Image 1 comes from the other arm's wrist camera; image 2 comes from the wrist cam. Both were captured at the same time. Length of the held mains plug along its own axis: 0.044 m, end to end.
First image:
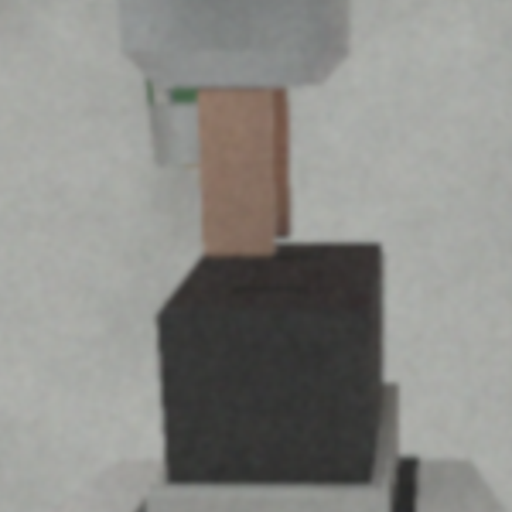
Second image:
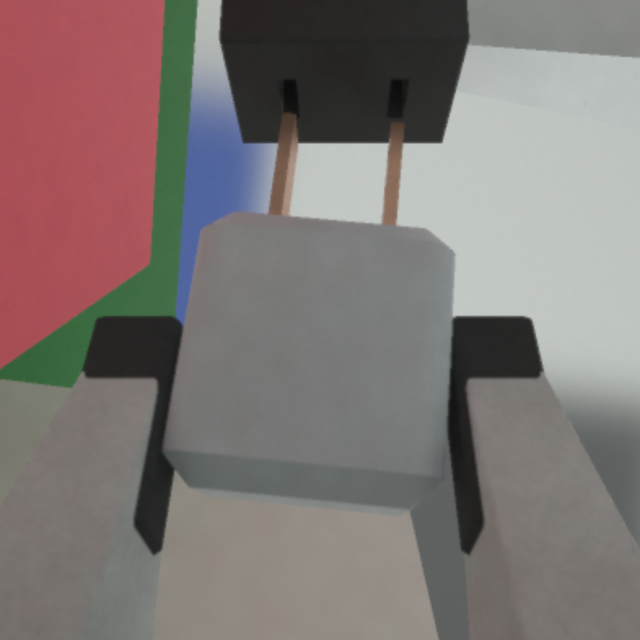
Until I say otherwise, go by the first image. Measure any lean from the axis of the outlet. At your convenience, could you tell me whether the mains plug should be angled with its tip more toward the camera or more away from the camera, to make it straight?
Away
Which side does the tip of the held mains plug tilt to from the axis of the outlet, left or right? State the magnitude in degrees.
Left, 1°
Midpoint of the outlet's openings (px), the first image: (281, 271)
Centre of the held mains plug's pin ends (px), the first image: (250, 247)
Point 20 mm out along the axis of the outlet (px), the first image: (273, 59)
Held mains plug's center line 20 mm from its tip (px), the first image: (244, 32)
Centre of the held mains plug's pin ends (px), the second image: (343, 131)
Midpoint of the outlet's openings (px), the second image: (343, 99)
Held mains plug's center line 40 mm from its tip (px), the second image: (306, 464)
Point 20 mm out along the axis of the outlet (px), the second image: (344, 255)
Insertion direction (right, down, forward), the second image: [0.00, -0.96, 0.29]
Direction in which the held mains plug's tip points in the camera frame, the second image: [0.10, -0.95, 0.29]
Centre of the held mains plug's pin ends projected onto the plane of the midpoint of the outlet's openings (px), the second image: (343, 114)
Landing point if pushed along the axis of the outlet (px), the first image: (251, 272)
